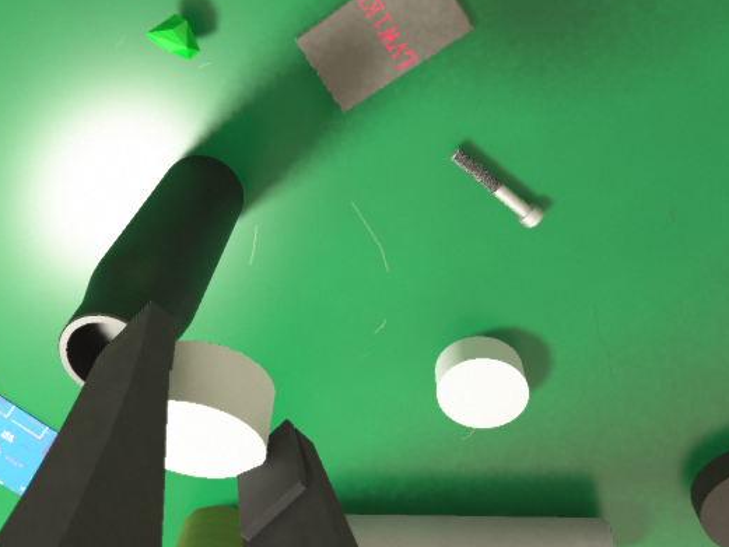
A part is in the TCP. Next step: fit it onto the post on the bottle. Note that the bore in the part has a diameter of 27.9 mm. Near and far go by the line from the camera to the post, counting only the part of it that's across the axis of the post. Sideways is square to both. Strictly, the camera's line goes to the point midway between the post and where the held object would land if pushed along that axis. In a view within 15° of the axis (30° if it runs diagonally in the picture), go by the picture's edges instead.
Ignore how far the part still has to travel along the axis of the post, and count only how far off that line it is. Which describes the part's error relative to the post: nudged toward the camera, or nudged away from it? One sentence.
It's nudged toward the camera.
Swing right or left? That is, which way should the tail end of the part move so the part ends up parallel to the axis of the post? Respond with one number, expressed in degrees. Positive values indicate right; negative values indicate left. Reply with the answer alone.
-9
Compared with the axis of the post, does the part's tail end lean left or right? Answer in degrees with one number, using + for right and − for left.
9
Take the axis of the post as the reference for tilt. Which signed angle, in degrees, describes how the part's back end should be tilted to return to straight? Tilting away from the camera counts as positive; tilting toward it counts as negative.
-18°
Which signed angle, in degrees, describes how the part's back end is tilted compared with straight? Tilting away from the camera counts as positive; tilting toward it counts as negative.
+18°
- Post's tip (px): (106, 358)
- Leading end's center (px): (204, 382)
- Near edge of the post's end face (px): (122, 321)
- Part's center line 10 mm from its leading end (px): (195, 420)
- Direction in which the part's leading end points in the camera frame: [0.18, -0.74, 0.64]
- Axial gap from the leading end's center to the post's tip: 12.4 mm
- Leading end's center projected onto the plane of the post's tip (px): (215, 351)
